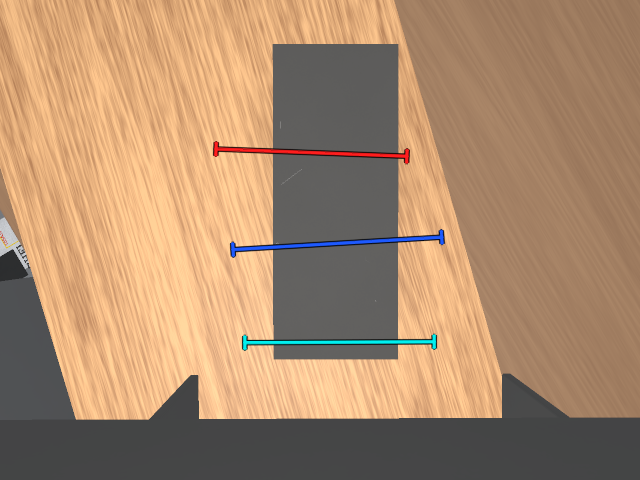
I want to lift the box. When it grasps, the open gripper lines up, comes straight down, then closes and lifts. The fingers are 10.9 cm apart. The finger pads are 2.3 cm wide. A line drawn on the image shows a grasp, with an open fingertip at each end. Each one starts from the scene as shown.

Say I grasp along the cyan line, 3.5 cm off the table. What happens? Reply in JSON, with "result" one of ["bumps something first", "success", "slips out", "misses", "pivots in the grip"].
{"result": "success"}

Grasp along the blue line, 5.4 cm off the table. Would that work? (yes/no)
yes
